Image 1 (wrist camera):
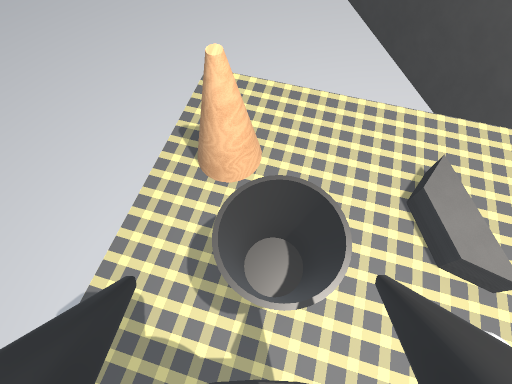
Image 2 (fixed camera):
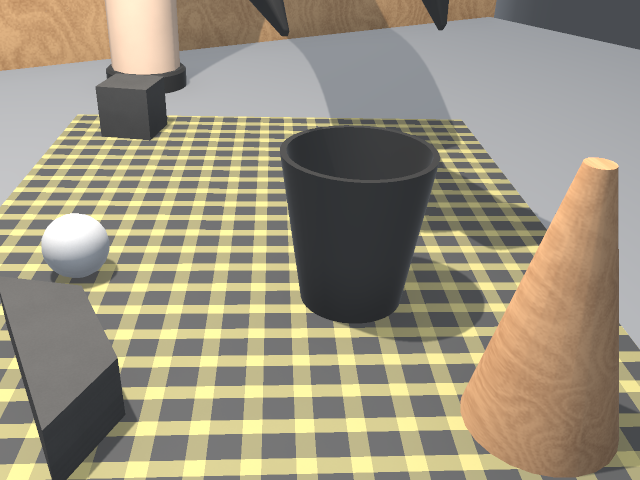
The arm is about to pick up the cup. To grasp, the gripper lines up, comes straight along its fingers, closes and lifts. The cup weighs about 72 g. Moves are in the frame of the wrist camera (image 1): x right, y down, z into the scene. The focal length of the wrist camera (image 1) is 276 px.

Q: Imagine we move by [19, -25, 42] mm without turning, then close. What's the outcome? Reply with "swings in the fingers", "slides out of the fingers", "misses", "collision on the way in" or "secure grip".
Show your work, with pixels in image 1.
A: Open fingertips: [207, 206] and [377, 205]
Their height above the table: 119 mm
Way in: clear.
Between the pads: nothing. They close 34 mm to the side of it.
Answer: misses

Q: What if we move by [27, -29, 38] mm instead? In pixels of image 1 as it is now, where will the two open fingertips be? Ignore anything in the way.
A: [220, 200] and [395, 199]

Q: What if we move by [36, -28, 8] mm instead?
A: [235, 204] and [457, 203]

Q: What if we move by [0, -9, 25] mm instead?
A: [159, 243] and [352, 242]

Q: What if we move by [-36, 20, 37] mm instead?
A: [95, 296] and [272, 296]
